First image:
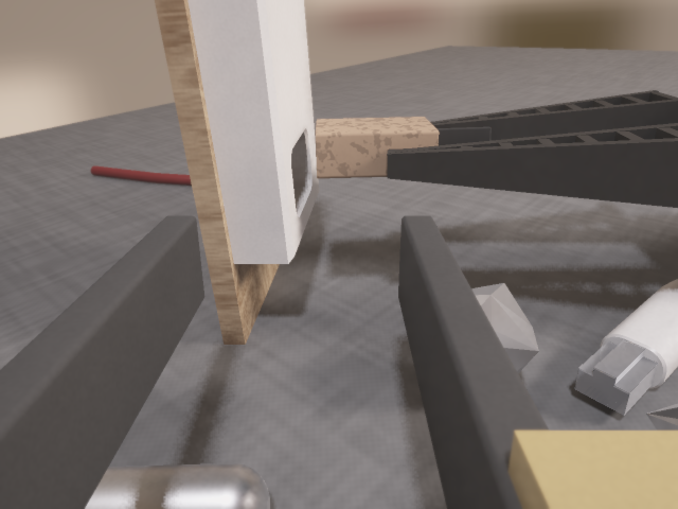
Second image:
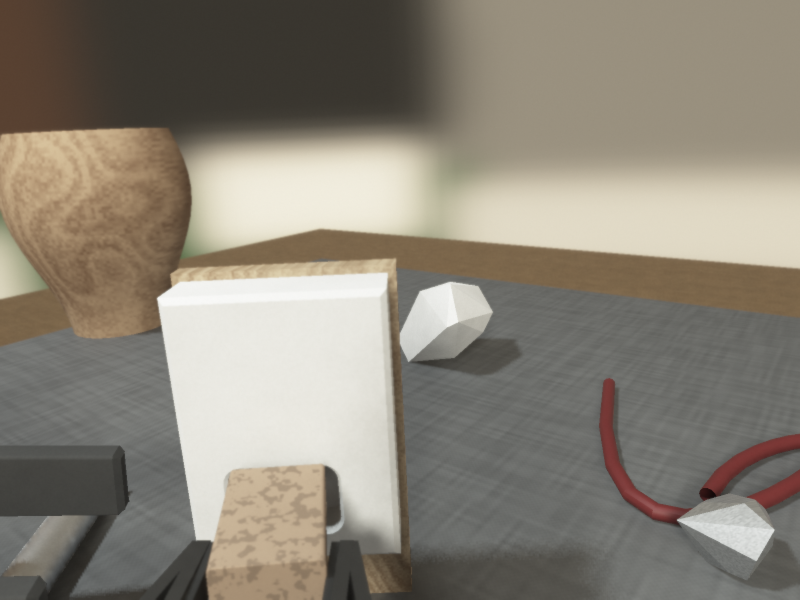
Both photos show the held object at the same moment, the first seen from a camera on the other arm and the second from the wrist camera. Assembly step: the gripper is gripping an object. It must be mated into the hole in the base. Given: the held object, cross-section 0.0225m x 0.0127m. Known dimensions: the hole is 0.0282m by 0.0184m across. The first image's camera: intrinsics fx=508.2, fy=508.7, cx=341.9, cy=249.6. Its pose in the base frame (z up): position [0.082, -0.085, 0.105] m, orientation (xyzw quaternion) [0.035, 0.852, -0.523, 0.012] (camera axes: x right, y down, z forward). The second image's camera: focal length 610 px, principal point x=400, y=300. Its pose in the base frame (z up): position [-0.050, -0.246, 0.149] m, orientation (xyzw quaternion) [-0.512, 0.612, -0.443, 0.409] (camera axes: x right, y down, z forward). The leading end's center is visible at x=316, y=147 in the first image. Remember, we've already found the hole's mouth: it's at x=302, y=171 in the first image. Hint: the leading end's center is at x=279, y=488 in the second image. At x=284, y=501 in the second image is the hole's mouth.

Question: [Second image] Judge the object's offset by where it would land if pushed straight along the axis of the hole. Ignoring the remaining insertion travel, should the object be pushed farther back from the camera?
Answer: Yes.
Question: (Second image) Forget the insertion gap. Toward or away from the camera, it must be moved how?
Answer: Away from the camera
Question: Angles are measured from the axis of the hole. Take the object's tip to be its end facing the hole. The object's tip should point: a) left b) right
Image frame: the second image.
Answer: b
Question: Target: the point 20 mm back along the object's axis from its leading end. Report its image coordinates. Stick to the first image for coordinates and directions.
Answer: x=385, y=145
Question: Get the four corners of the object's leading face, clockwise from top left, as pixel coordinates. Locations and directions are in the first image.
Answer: x=316, y=118, x=318, y=159, x=316, y=179, x=314, y=133
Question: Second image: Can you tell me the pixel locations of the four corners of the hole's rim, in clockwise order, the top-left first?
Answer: x=225, y=472, x=336, y=467, x=341, y=530, x=233, y=534
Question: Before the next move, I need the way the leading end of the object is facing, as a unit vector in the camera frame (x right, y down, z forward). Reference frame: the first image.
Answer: [-1.00, 0.03, -0.02]
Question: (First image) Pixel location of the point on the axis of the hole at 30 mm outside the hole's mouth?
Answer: x=403, y=168
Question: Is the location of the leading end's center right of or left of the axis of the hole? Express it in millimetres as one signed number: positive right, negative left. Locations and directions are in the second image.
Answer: -2.2
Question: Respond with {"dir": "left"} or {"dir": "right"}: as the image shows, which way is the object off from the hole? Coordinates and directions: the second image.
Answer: {"dir": "left"}
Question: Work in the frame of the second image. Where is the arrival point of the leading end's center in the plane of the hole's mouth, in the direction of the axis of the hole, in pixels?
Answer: x=282, y=477
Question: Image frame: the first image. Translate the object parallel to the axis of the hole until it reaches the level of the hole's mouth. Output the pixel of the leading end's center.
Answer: x=300, y=148
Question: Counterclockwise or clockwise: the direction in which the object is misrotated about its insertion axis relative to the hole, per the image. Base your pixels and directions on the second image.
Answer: clockwise
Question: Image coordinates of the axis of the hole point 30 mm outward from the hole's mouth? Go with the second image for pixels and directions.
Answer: x=258, y=587
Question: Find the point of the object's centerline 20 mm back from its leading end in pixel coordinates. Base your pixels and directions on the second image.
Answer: x=273, y=544
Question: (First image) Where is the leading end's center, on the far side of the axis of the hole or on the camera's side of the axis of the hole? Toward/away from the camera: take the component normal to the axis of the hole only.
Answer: Camera's side
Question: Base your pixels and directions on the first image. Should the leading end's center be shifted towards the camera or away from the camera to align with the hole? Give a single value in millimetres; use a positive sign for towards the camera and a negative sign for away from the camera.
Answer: -1.7
